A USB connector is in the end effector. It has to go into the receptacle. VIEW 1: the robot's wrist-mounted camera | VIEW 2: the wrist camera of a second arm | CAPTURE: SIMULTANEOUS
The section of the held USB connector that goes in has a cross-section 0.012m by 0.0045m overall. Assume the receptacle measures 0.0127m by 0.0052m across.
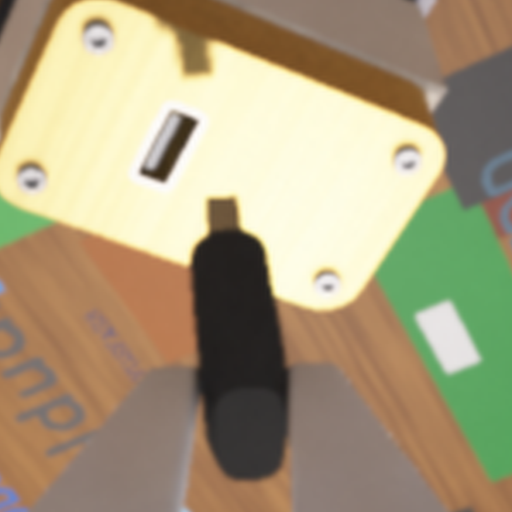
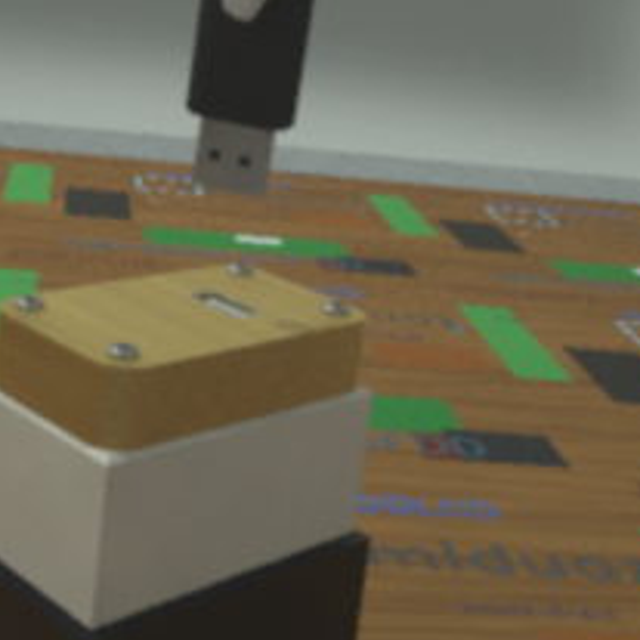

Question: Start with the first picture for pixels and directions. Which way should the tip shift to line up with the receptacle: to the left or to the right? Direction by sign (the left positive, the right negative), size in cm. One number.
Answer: +0.67
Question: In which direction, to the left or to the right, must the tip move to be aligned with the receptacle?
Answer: left
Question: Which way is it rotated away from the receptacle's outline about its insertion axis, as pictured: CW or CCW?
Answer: CCW
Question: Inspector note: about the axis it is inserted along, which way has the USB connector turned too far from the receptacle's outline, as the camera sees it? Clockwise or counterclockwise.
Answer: counterclockwise
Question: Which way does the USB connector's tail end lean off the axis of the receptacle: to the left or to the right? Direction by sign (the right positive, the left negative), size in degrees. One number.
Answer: +1.2
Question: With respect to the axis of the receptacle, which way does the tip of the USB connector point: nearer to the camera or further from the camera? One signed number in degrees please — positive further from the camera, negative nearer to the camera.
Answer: +2.4
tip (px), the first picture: [223, 233]
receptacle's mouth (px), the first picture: [168, 147]
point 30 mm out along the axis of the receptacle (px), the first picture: [174, 277]
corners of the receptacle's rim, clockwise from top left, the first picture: [169, 105], [203, 118], [166, 187], [133, 175]
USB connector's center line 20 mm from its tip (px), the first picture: [235, 325]
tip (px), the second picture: [228, 188]
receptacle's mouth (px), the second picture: [224, 303]
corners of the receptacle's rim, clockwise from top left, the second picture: [189, 294], [210, 291], [259, 312], [238, 316]
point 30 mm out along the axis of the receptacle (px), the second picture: [243, 135]
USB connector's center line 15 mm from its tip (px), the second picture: [241, 101]
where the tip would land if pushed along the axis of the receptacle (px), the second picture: [214, 314]
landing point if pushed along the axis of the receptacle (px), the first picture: [214, 140]
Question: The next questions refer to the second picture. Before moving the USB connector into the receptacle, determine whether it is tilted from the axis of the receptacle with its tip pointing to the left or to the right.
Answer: left
